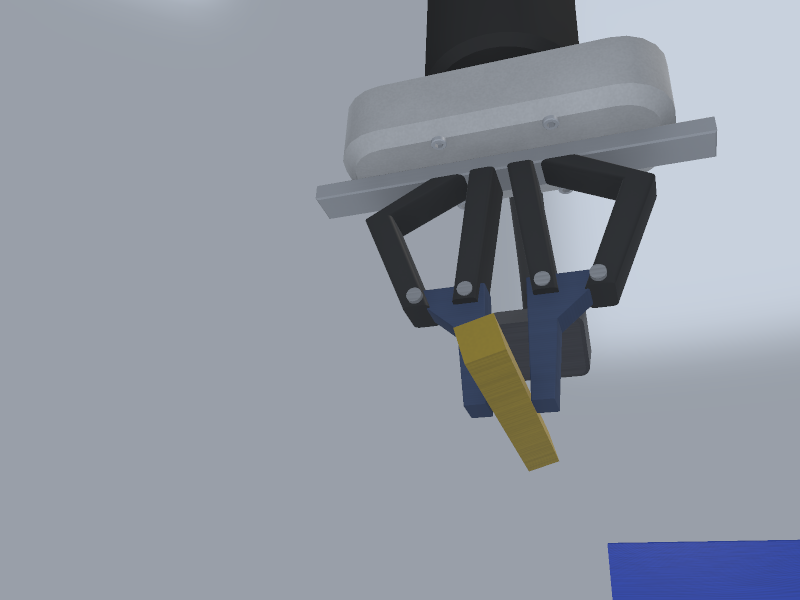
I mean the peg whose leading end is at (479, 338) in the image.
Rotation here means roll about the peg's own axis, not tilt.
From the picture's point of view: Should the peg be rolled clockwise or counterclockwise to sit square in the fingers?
Clockwise
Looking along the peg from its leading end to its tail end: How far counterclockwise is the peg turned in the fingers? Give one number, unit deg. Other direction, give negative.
+16
